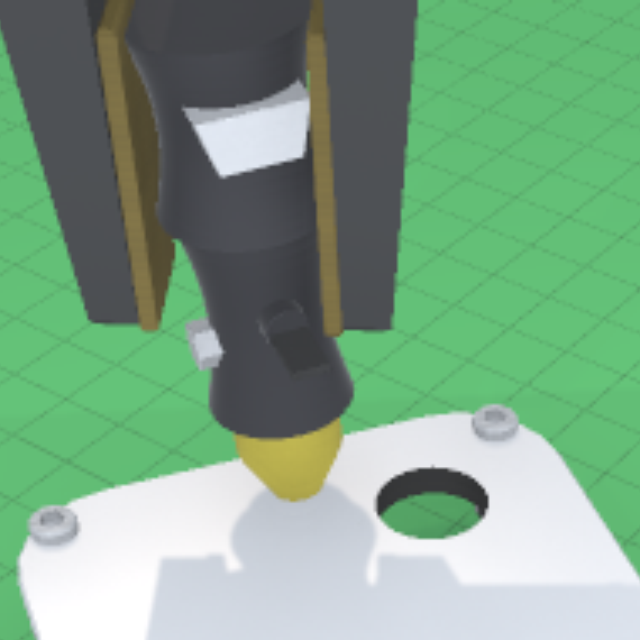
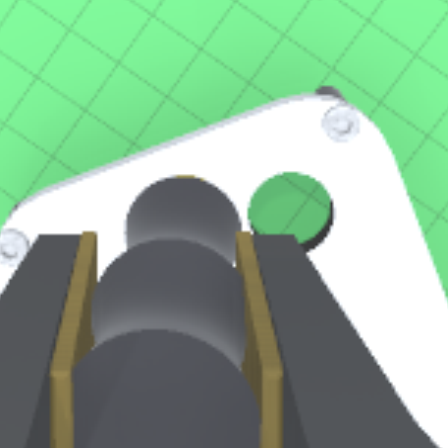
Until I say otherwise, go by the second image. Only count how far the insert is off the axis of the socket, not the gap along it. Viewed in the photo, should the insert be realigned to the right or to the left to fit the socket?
Right
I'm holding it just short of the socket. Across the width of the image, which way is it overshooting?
To the left.
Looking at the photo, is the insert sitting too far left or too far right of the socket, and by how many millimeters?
Too far left, 14.9 mm
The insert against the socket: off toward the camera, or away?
toward the camera
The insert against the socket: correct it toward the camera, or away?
away
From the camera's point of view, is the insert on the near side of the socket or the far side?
The near side.
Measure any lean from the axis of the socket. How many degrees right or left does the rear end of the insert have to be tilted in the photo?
3° right.
